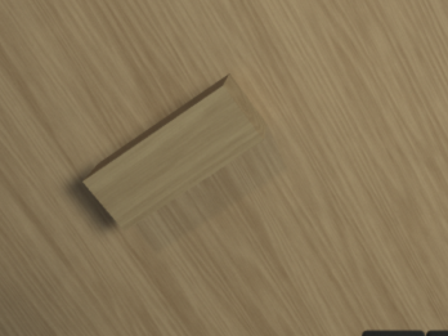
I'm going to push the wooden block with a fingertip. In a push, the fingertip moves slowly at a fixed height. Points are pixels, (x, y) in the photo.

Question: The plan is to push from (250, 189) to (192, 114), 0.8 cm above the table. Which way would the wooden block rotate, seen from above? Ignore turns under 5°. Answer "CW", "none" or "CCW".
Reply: CCW
